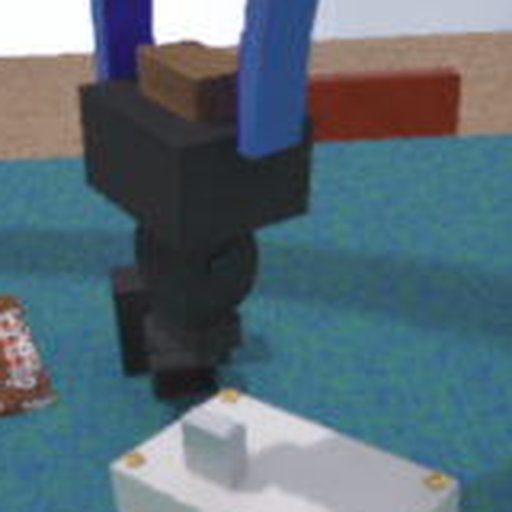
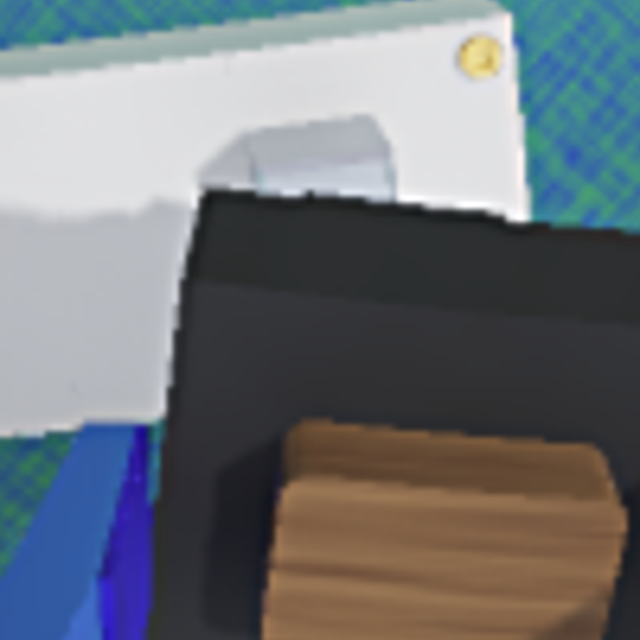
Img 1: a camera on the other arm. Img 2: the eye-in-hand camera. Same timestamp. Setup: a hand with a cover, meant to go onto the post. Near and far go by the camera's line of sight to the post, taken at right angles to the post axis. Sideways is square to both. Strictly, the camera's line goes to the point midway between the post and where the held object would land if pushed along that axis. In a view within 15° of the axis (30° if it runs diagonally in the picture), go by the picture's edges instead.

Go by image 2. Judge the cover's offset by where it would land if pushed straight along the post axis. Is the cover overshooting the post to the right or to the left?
right
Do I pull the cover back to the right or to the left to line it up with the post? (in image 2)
left
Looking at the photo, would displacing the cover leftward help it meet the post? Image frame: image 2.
Yes
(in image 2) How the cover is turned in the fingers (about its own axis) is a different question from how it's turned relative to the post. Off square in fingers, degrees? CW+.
+7°
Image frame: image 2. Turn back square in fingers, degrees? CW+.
-7°
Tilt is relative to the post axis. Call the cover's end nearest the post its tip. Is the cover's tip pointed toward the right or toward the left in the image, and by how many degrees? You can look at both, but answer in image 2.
Toward the right, 6°
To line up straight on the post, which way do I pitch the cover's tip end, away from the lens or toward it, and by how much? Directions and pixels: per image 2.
Toward the lens, 3°
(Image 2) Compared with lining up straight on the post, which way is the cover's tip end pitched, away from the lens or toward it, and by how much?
Away from the lens, 3°
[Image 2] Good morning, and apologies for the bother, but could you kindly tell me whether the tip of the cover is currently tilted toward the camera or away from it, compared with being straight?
Away
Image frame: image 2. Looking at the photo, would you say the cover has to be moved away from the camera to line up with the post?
No
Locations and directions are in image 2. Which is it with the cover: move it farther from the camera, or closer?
Move it closer to the camera, 2.7 mm.
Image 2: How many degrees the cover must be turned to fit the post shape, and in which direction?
14° counterclockwise
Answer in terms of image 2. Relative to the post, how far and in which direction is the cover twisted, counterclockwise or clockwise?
It's twisted 14° clockwise.
